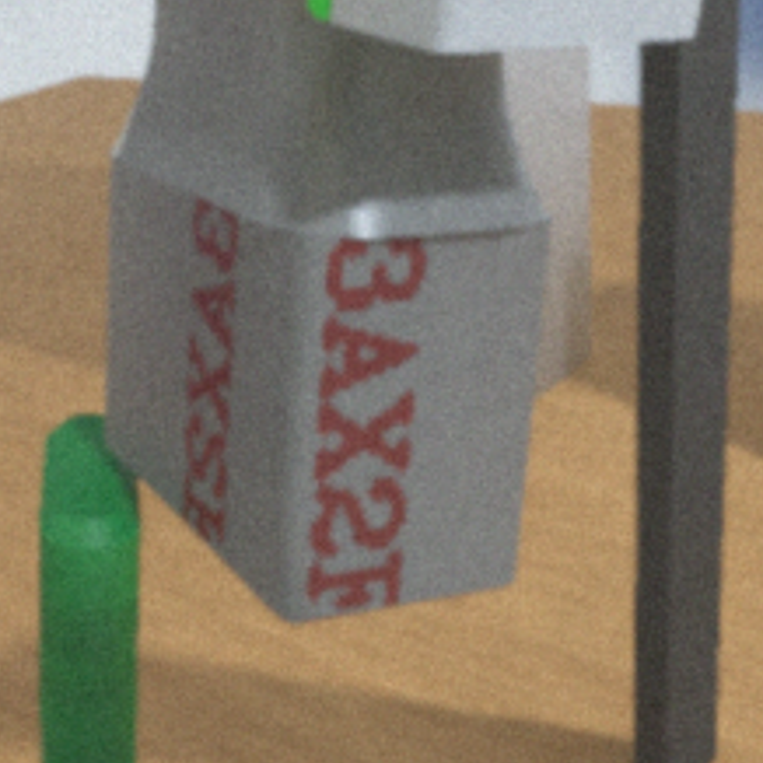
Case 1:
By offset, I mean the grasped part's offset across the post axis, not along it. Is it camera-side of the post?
Yes.
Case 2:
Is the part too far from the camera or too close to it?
Too close to the camera, by 6.4 mm.
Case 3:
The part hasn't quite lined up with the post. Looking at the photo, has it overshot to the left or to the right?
It has overshot to the right.
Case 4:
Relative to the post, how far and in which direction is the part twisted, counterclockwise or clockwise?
It's twisted 20° counterclockwise.
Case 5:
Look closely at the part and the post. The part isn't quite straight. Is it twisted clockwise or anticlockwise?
anticlockwise
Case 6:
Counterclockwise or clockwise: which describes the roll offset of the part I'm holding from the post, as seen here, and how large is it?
Counterclockwise, 20°.
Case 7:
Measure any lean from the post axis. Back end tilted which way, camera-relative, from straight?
Away from the camera.
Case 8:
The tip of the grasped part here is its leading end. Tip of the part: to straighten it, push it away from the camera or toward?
Away
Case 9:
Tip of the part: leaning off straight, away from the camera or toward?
Toward
